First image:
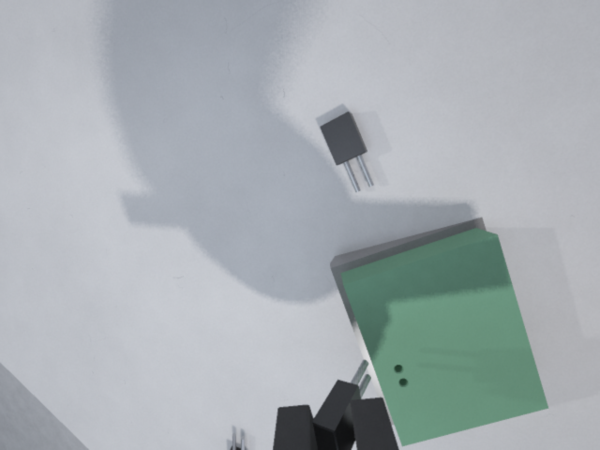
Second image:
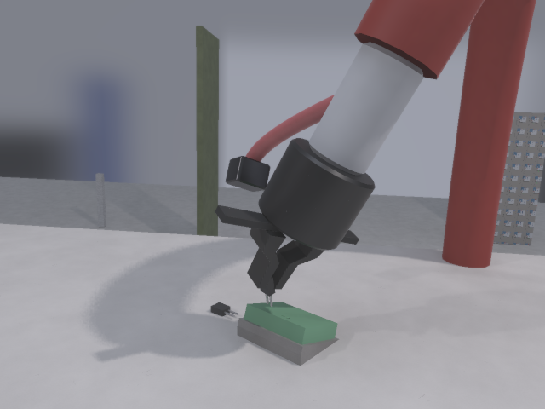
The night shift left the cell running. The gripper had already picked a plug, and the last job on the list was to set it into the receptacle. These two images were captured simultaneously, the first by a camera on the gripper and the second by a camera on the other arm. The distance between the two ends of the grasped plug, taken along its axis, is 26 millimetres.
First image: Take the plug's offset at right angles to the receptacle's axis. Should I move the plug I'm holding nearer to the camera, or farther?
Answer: I should move it farther.
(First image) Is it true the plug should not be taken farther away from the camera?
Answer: No
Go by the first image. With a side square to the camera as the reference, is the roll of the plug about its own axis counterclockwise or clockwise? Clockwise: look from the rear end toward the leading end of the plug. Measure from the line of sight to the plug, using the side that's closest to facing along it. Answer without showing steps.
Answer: Counterclockwise
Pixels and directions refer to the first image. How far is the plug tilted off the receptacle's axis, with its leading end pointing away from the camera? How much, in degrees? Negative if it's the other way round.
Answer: -1
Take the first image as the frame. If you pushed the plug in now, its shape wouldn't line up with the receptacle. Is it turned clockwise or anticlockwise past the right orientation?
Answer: It's turned clockwise past it.
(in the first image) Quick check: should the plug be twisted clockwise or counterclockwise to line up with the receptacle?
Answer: counterclockwise
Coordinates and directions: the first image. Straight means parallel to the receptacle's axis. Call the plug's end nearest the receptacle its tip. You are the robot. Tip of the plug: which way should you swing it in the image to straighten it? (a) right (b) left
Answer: b
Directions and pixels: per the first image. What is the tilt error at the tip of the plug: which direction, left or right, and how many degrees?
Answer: Right, 30°
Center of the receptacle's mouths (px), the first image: (401, 375)
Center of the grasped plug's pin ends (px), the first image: (366, 369)
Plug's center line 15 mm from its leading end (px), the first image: (346, 408)
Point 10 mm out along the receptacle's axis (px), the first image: (410, 397)
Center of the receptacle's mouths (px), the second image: (285, 316)
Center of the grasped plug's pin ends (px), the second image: (269, 304)
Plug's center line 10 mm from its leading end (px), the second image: (268, 293)
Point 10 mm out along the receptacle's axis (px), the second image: (287, 304)
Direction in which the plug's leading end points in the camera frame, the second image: [0.13, 0.91, 0.38]
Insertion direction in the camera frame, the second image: [-0.21, 0.98, -0.01]
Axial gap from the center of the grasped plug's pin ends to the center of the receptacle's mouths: 7 mm
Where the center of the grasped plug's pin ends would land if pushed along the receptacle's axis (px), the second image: (268, 313)
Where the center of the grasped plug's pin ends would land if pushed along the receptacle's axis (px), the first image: (363, 356)
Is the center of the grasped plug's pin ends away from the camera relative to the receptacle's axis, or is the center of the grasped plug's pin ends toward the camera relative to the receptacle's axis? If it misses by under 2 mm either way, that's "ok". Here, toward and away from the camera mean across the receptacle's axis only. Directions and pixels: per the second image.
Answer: ok
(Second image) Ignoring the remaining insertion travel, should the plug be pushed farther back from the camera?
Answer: Yes.
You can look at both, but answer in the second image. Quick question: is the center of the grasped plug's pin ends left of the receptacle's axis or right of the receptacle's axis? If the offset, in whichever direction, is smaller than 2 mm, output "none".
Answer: Left
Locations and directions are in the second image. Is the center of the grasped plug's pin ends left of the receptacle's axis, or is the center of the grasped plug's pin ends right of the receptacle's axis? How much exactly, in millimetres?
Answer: 14 mm left
